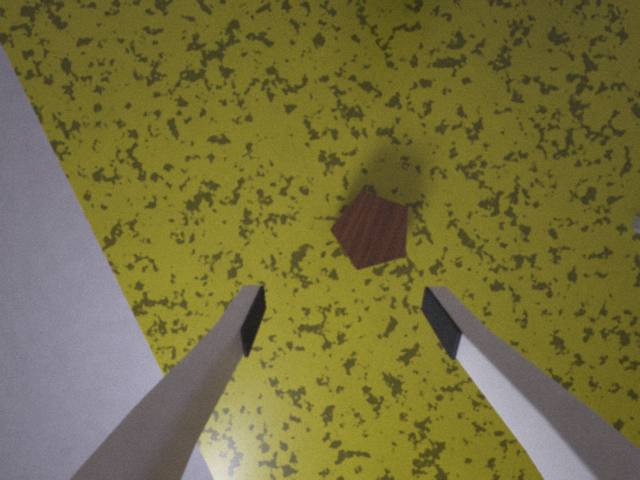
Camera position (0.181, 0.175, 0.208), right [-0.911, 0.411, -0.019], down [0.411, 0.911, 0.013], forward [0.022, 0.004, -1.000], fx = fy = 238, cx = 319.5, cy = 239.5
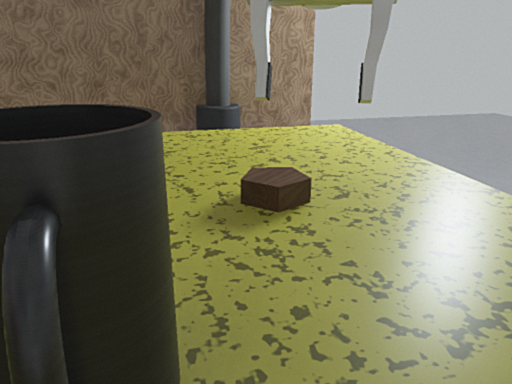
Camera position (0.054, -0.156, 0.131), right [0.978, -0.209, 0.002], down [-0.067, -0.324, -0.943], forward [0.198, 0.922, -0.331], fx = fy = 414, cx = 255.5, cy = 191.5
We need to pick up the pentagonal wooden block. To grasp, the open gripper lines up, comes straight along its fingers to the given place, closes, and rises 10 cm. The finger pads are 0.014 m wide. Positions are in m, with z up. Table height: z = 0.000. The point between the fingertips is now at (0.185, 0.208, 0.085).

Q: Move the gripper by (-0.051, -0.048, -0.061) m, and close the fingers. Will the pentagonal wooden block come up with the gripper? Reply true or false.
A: false

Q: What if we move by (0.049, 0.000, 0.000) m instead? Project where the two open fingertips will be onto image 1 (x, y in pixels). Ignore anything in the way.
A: (181, 334) and (336, 336)

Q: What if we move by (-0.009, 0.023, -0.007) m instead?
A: (300, 325) and (448, 327)

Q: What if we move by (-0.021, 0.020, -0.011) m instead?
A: (319, 309) and (463, 310)

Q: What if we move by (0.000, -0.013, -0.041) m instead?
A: (272, 265) and (389, 266)
